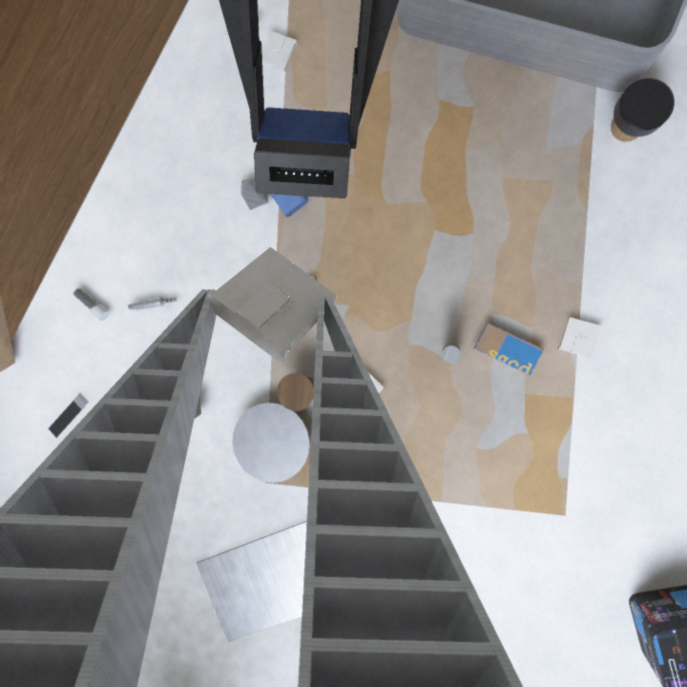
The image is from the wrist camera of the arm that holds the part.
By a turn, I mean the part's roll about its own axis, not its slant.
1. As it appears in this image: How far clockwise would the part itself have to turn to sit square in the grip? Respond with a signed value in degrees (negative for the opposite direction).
-15

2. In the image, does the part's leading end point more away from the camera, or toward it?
away
